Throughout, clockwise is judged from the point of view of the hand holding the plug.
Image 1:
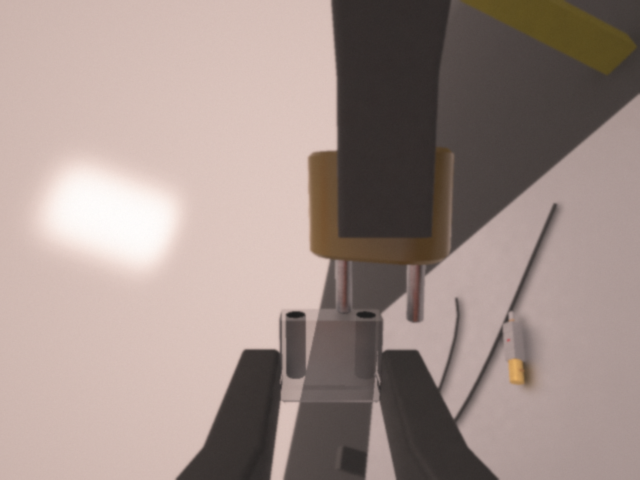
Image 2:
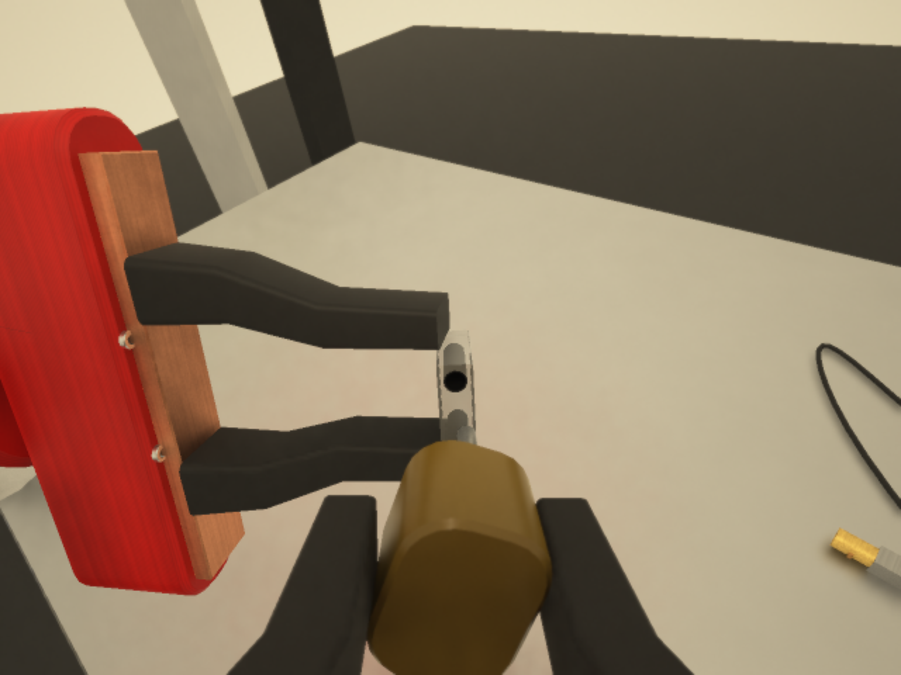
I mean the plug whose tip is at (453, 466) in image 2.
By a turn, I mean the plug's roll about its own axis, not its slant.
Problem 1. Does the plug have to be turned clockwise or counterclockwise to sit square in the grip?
Counterclockwise
